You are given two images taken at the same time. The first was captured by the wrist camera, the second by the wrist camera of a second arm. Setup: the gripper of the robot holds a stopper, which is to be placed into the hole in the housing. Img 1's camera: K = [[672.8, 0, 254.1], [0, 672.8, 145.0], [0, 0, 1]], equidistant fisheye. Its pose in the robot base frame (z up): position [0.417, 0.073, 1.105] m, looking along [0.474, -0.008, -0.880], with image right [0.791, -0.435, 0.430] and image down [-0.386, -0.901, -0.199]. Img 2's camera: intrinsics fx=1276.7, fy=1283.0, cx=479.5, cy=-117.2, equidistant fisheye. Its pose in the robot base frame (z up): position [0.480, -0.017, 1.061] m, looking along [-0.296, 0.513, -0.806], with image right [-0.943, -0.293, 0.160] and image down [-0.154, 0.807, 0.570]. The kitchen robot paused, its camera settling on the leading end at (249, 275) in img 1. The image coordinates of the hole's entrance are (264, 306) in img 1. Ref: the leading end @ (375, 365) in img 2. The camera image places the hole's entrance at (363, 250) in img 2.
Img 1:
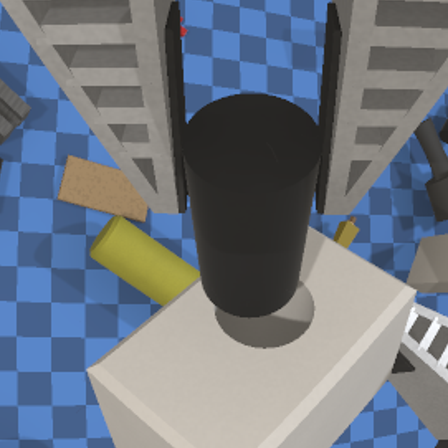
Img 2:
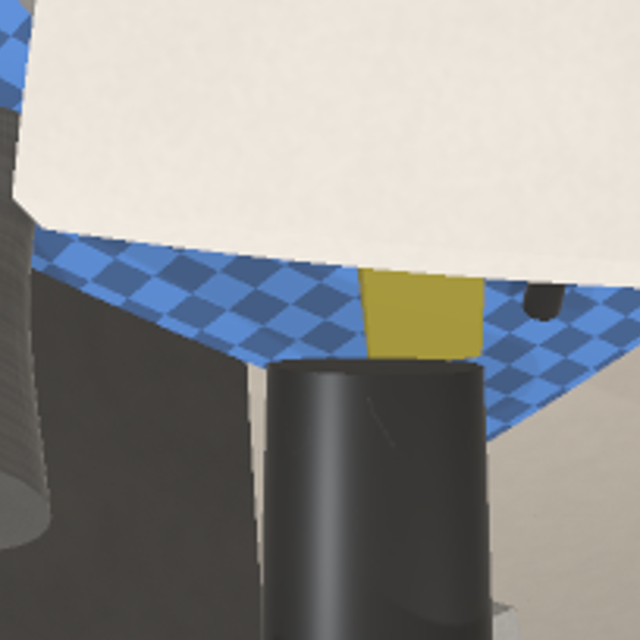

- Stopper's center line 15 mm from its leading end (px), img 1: (250, 215)
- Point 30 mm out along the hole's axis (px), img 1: (269, 168)
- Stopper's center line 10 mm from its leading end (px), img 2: (375, 506)
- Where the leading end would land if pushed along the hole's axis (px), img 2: (386, 250)
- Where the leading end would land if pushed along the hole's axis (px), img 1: (249, 306)
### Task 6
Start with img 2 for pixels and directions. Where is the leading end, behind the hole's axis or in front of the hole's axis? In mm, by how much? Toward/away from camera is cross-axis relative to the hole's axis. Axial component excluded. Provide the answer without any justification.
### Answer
1.9 mm behind
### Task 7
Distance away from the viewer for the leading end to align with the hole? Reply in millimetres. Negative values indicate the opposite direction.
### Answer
-1.9
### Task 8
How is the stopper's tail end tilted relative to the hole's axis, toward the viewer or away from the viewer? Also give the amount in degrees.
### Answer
4 deg toward
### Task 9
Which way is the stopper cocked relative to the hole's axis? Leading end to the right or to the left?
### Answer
Left
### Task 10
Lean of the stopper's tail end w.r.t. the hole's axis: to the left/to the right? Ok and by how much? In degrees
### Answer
5 deg right
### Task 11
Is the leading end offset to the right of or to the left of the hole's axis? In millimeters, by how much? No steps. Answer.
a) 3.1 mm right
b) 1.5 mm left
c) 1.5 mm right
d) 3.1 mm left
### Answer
c
